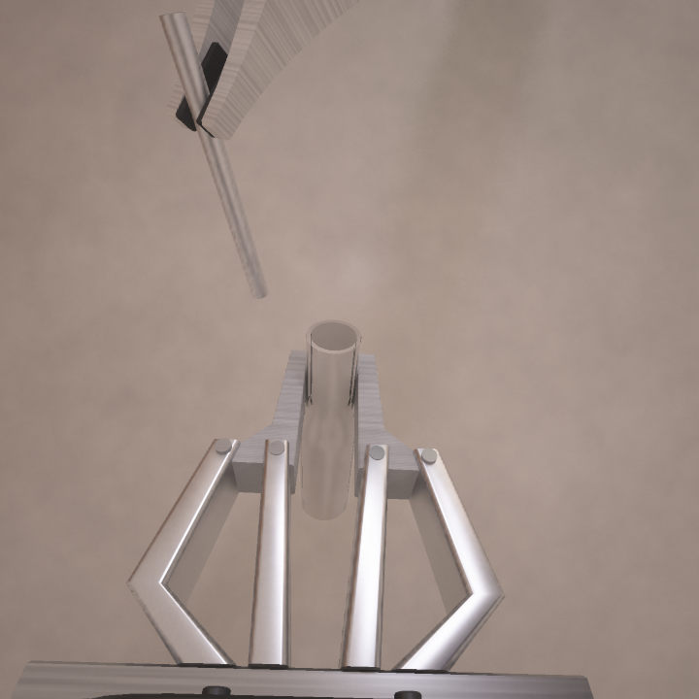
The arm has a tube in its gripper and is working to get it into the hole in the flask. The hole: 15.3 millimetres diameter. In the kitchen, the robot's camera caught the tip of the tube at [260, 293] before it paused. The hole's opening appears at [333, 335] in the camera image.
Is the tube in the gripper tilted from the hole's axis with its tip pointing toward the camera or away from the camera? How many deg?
Away, 2°
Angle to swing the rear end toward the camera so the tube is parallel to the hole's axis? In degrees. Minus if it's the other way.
-2
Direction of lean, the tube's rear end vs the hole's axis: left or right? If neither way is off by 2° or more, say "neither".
Left
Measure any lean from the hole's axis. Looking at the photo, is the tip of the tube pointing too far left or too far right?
It's pointing too far right.
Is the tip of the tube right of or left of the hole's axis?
Left
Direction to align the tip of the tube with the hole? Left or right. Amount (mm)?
Right, 25.0 mm
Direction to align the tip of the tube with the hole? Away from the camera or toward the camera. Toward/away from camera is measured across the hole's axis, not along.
Toward
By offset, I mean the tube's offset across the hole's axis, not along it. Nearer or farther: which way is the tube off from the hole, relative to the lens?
Farther
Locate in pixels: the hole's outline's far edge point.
[332, 322]
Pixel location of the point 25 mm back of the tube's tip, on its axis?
[240, 230]
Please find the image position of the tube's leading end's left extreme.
[252, 295]
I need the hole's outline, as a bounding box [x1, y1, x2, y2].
[310, 322, 356, 350]
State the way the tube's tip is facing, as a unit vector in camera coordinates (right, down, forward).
[0.11, 0.73, 0.68]
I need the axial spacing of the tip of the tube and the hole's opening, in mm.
1.5 mm
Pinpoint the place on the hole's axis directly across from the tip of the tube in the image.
[334, 332]
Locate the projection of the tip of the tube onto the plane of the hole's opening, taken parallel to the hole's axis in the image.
[260, 297]
